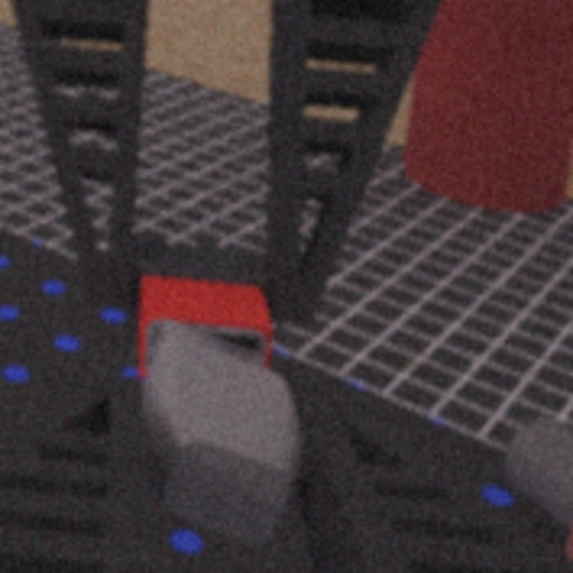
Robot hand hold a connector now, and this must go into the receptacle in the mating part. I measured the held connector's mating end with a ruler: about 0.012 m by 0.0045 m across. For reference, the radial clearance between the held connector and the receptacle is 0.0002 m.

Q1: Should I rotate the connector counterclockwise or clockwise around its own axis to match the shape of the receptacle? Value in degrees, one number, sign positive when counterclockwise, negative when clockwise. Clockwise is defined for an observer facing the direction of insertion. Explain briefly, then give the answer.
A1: Across its leading end, its midline runs from (156, 334) to (254, 371)
Matched to the receptacle, that would run from (154, 347) to (257, 358)
So it's rolled about 15° clockwise
Final answer: 15

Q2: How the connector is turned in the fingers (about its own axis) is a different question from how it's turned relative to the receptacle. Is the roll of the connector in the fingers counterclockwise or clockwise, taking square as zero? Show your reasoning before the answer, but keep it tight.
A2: Across its leading end, its midline runs from (156, 334) to (254, 371)
Square in the fingers, that would run from (154, 347) to (257, 358)
So it's rolled about 15° clockwise
Final answer: clockwise
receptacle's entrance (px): (205, 352)
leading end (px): (205, 352)
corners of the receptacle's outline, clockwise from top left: (153, 326), (260, 337), (256, 378), (150, 367)
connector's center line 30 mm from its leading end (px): (225, 486)
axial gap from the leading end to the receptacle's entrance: 0.1 mm
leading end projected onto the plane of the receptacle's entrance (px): (205, 352)
